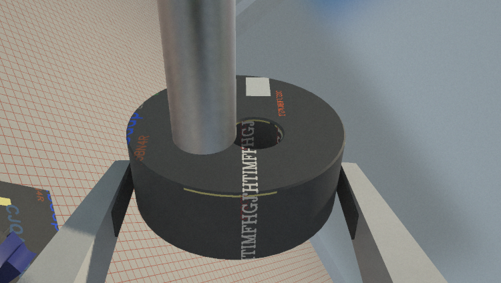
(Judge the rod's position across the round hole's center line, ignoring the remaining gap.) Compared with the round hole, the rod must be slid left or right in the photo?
Right
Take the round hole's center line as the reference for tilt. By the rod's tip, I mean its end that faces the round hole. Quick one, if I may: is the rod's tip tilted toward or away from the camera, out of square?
Away
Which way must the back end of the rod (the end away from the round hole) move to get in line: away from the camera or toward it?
Away from the camera
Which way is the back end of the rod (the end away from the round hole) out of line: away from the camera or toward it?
Toward it
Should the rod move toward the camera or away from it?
away
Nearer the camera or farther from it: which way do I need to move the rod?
Farther from it.
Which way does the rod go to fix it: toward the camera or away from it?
Away from the camera, 21.4 mm.
